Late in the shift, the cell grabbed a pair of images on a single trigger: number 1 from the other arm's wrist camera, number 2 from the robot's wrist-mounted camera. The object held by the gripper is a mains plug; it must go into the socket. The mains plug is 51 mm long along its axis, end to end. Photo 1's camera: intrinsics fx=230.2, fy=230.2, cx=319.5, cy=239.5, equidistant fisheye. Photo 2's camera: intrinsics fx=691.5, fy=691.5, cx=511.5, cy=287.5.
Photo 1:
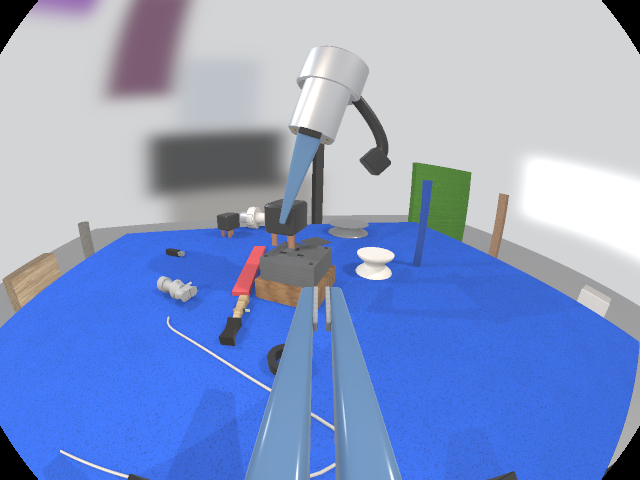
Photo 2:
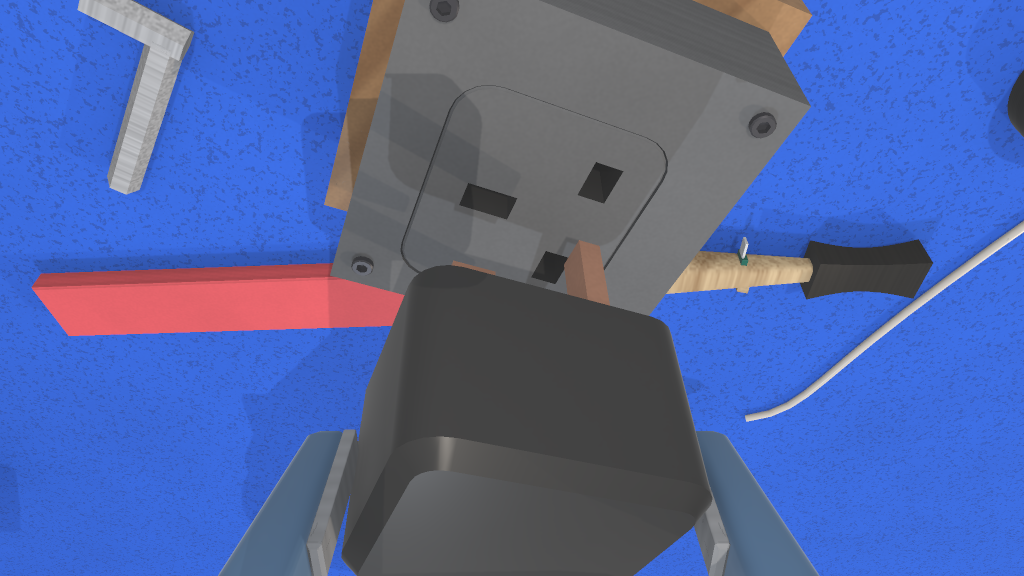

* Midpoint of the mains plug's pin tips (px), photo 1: (287, 244)
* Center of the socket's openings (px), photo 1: (295, 251)
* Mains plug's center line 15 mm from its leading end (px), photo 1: (286, 232)
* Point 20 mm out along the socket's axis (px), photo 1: (294, 235)
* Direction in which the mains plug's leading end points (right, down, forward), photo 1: [-0.03, 0.94, 0.34]
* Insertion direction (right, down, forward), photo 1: [-0.03, 0.95, 0.30]
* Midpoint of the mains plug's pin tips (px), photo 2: (509, 281)
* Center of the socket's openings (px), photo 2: (526, 213)
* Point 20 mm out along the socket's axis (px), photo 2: (527, 291)
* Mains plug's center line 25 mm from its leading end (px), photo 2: (513, 391)
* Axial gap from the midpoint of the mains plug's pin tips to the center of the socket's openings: 7.9 mm
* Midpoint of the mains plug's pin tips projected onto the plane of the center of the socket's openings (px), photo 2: (509, 253)
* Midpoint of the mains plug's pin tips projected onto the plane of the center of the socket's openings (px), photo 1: (287, 250)
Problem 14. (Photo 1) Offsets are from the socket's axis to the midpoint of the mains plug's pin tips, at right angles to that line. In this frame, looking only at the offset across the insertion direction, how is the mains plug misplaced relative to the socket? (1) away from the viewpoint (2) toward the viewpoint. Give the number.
1
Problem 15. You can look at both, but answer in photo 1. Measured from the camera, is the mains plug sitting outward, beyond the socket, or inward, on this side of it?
Outward
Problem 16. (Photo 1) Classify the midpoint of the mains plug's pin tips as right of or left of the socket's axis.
Left
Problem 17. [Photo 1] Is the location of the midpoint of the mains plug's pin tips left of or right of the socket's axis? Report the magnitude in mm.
9.5 mm left
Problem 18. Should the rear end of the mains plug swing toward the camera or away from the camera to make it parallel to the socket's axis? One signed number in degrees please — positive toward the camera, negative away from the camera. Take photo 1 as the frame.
-2
